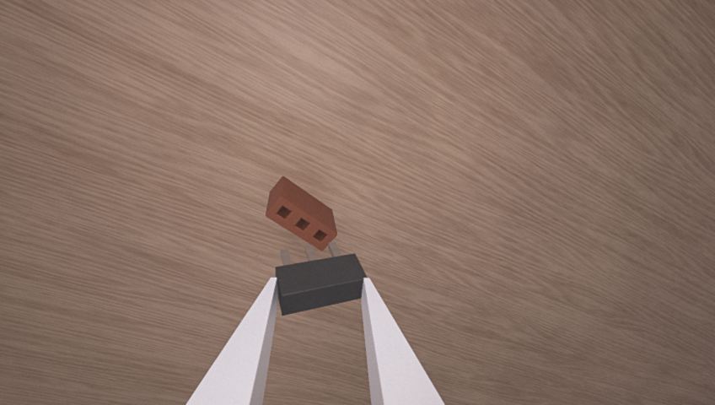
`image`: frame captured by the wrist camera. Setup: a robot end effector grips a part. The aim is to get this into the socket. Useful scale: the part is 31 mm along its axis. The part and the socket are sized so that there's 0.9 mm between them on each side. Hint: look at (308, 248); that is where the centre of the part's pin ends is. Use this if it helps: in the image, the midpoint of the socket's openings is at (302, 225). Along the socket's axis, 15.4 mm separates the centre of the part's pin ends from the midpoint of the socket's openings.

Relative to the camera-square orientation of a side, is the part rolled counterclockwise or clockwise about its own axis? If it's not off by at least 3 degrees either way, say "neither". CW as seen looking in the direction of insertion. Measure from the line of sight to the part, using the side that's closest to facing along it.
Clockwise
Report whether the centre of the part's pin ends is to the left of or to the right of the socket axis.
Right
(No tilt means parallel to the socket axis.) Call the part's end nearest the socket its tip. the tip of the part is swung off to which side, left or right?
left
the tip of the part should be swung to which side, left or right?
right
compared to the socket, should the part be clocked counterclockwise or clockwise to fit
clockwise
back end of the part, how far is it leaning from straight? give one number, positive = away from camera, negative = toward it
+9.9°
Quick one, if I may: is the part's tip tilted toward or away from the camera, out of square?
Toward
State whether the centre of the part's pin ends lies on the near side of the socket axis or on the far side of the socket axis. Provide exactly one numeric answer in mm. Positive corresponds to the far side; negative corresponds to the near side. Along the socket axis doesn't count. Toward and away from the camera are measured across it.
4.7
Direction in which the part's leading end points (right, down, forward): [-0.33, -0.56, 0.76]
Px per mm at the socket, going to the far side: 1.6
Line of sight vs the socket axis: 29.3 degrees
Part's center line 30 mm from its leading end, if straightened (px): (310, 288)
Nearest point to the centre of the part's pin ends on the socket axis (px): (303, 240)
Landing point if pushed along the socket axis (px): (307, 232)
